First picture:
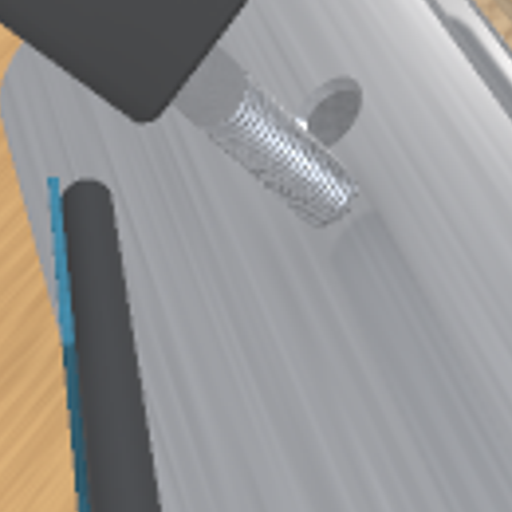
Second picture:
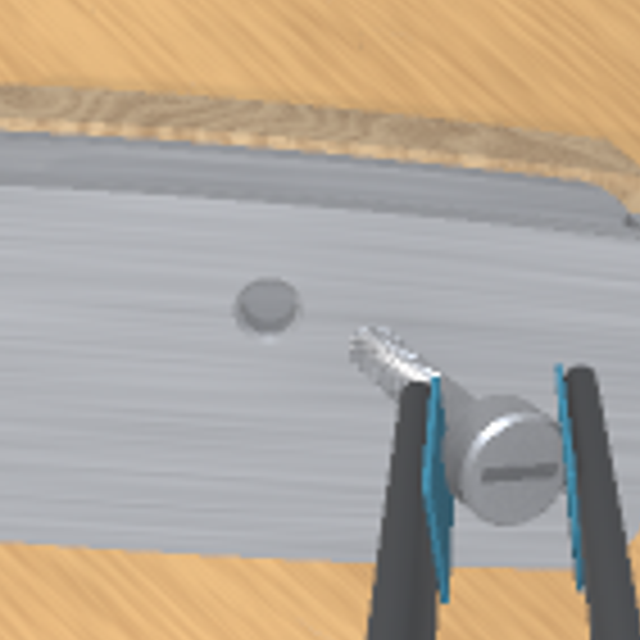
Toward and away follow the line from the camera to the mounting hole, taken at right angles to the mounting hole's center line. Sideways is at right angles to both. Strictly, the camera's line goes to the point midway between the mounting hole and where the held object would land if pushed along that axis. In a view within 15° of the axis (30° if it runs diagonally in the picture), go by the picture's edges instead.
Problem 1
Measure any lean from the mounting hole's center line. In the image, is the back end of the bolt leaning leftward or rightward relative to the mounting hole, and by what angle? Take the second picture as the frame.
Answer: Rightward, 16°
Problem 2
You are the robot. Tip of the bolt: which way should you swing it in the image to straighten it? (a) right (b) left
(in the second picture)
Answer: a
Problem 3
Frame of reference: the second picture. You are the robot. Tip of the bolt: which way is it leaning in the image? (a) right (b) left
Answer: b
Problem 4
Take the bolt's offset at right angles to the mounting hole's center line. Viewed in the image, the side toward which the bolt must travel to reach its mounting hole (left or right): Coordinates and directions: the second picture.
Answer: Left
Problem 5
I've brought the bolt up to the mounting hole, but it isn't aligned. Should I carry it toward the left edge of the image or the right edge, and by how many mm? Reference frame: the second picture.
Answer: The left edge, 16.1 mm
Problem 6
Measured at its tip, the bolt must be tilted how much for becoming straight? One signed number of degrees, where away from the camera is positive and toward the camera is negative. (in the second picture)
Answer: -4°
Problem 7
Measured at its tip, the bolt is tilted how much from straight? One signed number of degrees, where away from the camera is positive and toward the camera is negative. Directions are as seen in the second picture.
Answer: +4°
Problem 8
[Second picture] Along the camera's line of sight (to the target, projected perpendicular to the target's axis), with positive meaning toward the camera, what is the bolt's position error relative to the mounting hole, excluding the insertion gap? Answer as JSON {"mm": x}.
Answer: {"mm": -6.5}
